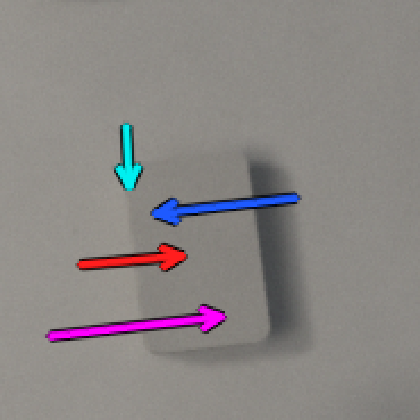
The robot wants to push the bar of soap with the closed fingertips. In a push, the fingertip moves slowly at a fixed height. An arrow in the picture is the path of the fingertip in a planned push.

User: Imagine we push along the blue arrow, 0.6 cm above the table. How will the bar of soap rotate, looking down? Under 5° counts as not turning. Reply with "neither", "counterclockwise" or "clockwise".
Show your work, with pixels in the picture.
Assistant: The push goes from (295, 198) to (157, 213).
In the picture, it goes mostly left.
The center of mass is at (195, 253).
The push's line passes above the center of mass.
Pushing left, above the center of mass, turns it counterclockwise.
Answer: counterclockwise
